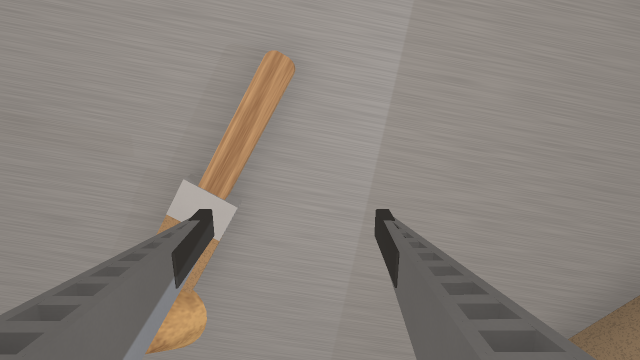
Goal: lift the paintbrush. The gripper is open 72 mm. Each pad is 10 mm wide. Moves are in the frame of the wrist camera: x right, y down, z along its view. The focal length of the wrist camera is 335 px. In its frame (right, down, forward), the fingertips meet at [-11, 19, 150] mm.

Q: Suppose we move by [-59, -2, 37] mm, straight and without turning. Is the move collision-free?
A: Yes

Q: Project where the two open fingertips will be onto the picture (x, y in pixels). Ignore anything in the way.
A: [129, 210] and [258, 210]

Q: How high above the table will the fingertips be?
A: 31 mm
